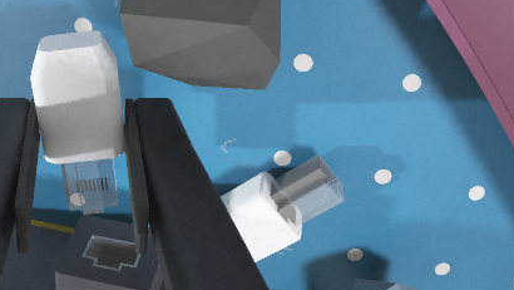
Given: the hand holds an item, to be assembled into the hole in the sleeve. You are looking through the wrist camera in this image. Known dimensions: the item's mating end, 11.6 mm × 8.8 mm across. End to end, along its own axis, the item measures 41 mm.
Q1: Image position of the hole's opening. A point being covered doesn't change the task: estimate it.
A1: [113, 250]

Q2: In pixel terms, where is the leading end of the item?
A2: [93, 200]

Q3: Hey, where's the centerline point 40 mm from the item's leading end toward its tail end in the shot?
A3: [70, 45]

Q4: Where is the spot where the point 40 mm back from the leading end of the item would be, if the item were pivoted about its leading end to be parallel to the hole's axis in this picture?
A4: [94, 46]

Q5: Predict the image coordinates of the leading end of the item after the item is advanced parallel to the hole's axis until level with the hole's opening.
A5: [93, 238]

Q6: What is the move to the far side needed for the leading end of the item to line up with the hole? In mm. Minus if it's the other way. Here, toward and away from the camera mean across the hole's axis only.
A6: -4.6

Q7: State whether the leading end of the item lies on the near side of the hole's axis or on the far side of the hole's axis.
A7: Far side

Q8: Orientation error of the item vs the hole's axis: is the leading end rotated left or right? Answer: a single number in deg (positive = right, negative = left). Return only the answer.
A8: +7

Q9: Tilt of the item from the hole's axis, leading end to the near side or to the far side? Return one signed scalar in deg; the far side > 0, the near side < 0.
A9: -2

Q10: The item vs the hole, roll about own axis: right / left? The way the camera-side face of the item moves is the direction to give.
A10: Right

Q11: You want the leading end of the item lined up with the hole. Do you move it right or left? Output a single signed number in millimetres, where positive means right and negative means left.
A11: +5.1

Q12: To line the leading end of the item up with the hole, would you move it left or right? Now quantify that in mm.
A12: Right, 5.1 mm
